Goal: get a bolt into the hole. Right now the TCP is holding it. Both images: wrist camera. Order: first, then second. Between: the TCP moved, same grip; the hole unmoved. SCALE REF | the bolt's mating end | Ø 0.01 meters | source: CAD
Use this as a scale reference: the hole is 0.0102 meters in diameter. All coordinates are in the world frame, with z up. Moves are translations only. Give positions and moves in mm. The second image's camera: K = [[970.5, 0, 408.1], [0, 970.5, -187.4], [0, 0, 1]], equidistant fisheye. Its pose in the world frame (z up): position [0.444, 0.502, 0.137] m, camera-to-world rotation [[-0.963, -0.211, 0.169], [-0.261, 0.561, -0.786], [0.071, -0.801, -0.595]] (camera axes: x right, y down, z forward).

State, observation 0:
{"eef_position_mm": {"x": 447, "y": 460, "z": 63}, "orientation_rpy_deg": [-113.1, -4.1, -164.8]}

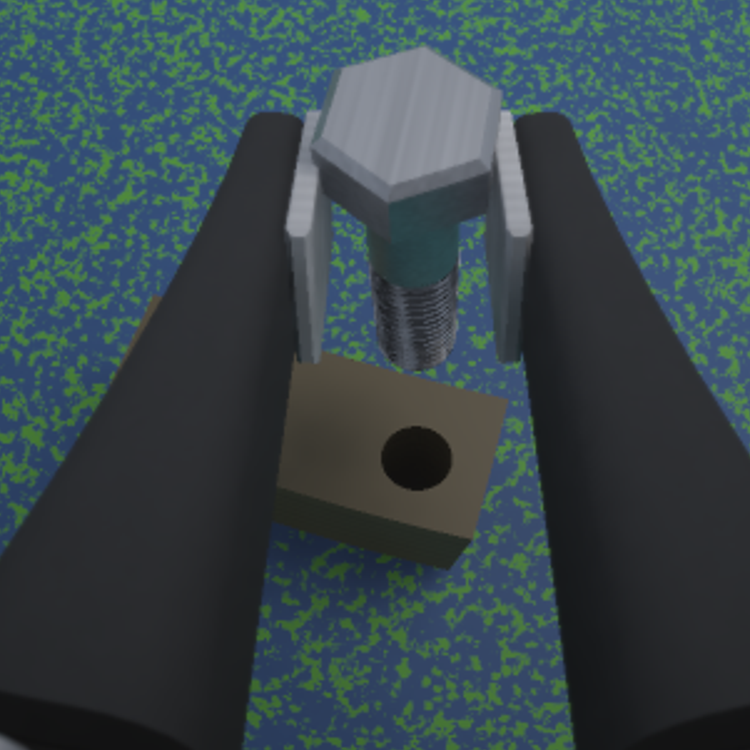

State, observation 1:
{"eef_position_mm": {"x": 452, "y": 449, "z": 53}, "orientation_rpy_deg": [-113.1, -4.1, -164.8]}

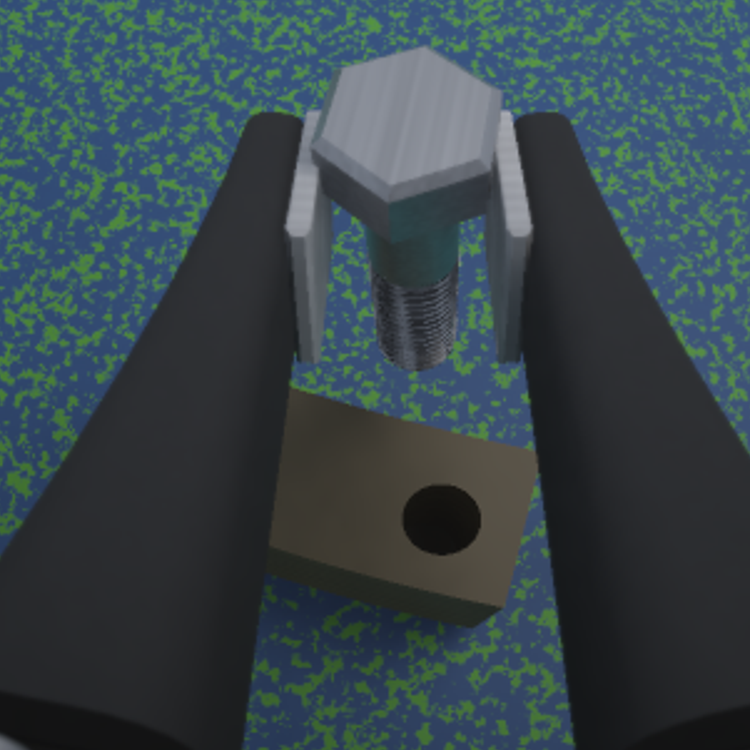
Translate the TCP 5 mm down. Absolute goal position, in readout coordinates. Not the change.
{"x": 452, "y": 449, "z": 48}

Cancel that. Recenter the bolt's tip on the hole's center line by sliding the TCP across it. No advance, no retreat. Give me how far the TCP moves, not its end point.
{"x": -10, "y": 19, "z": 0}

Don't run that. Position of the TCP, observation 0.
{"x": 447, "y": 460, "z": 63}
